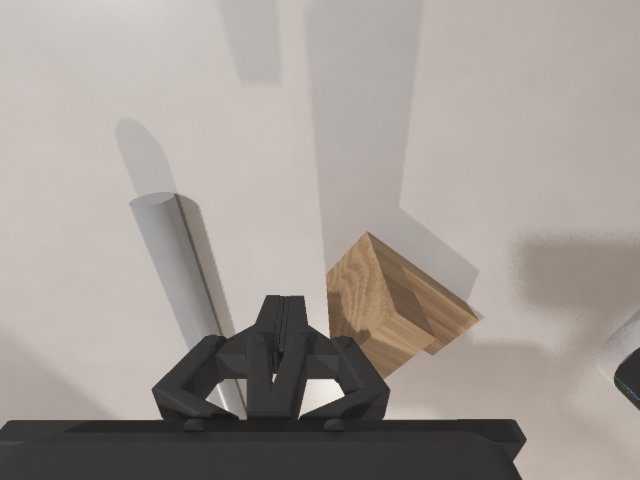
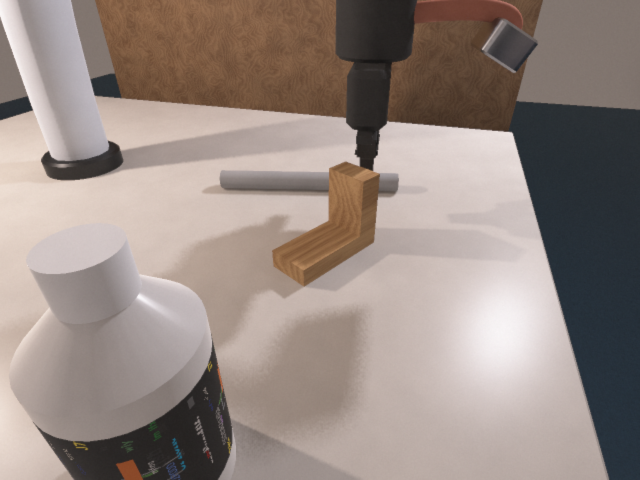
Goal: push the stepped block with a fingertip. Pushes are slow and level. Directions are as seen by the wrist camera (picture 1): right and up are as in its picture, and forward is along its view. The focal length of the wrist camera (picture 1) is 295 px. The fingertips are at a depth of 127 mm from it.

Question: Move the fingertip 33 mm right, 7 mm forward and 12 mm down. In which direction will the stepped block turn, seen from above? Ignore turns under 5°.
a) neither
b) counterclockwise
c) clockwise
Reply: a

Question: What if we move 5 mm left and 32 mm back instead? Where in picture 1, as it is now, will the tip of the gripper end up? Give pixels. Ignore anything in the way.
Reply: (258, 328)

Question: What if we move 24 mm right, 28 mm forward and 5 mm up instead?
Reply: (336, 284)

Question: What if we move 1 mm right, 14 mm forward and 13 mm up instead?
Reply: (290, 273)

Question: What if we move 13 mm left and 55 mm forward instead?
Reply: (275, 286)

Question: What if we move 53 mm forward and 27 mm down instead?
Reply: (295, 331)

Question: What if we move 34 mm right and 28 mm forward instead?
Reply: (355, 295)
